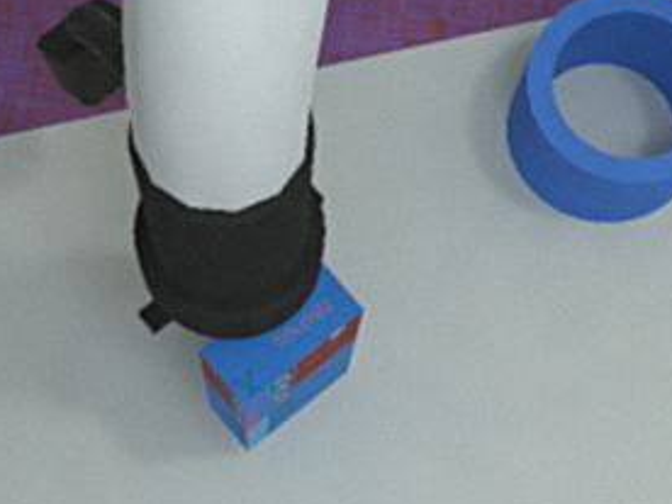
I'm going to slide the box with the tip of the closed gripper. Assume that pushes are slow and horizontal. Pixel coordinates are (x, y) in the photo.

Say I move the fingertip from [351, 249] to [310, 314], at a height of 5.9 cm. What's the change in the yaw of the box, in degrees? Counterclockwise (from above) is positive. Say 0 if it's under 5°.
0
